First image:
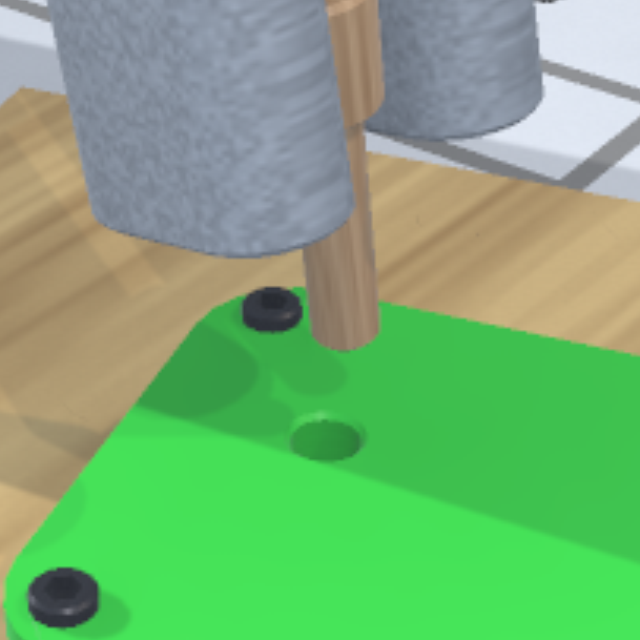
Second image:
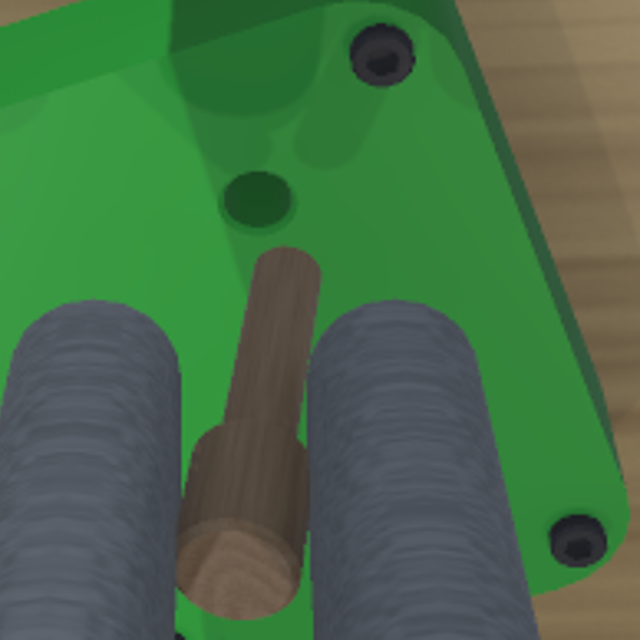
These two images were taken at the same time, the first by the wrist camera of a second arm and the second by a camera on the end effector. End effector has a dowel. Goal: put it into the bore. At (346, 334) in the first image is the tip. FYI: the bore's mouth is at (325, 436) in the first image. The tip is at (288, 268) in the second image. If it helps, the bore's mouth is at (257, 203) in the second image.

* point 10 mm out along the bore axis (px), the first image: (327, 328)
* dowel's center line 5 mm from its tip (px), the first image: (341, 282)
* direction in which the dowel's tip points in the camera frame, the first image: [0.12, 0.73, 0.67]
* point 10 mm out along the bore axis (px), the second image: (258, 283)
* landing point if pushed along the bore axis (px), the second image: (286, 202)
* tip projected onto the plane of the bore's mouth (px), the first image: (344, 422)
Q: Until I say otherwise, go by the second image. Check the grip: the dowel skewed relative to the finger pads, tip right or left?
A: right
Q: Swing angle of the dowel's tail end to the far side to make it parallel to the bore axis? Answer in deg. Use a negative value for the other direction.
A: 0.5
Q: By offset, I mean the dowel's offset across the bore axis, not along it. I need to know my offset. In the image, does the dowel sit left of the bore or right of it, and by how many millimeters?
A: Right of it, 2.3 mm
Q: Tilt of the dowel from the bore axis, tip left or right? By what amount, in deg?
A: right, 7.7°
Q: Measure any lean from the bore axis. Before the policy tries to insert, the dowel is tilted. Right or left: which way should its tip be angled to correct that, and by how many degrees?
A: Left, 7.7 degrees
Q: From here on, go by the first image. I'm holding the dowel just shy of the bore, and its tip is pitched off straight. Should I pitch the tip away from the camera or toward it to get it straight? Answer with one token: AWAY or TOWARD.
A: TOWARD
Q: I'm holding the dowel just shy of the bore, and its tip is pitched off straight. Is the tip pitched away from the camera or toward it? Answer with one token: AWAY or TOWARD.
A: AWAY
